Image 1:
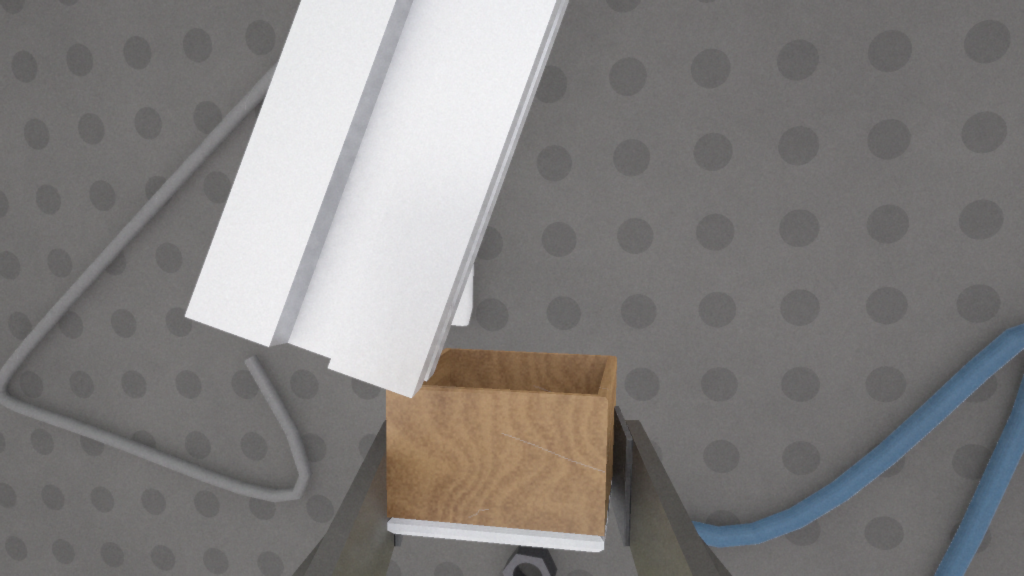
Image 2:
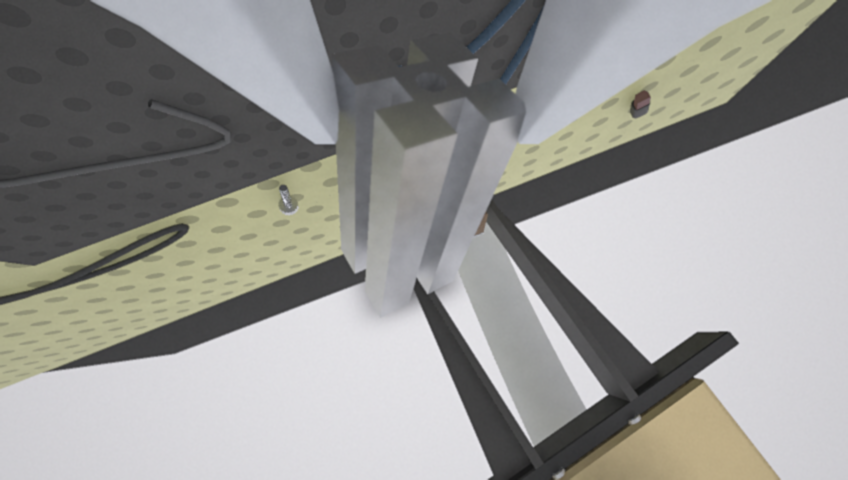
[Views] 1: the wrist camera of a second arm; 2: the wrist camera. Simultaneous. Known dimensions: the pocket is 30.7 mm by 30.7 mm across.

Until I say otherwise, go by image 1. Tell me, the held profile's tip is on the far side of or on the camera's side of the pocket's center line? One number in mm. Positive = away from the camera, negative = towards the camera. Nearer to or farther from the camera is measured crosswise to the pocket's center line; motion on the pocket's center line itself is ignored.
-17.0
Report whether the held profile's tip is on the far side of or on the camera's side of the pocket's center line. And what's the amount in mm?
Camera's side, 17.0 mm
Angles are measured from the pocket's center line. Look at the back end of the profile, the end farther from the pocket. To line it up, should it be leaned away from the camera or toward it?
Toward it
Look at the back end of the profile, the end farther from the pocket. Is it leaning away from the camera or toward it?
Away
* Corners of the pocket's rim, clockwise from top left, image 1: (399, 383), (450, 349), (608, 356), (597, 394)
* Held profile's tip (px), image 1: (326, 349)
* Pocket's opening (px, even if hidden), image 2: (431, 194)
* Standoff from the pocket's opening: 6.7 mm
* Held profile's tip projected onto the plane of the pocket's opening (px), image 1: (326, 394)
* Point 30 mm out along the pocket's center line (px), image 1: (516, 193)
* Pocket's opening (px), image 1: (513, 368)
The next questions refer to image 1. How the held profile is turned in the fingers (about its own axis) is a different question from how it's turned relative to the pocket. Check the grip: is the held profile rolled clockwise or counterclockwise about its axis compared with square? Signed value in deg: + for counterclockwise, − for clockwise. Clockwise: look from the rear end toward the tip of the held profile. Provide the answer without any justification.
32
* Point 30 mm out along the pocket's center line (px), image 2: (427, 154)
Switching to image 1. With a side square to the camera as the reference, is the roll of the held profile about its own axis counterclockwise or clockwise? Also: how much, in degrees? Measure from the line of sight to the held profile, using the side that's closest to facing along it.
Clockwise, 11°
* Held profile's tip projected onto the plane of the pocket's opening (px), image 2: (399, 269)
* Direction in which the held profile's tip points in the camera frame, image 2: [-0.15, 0.55, 0.82]
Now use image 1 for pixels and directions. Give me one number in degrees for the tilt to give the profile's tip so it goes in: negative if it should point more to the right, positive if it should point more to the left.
-20°
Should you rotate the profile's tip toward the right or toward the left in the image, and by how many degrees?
Toward the right, 20°
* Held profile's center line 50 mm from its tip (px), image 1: (444, 25)
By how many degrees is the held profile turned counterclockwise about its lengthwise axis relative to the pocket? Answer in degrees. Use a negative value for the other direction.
10
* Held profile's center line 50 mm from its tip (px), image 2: (415, 168)
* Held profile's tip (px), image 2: (397, 265)
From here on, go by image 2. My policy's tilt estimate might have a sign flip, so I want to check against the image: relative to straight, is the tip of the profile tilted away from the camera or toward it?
The tip is tilted toward the camera.
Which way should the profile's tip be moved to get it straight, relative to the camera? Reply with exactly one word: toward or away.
away
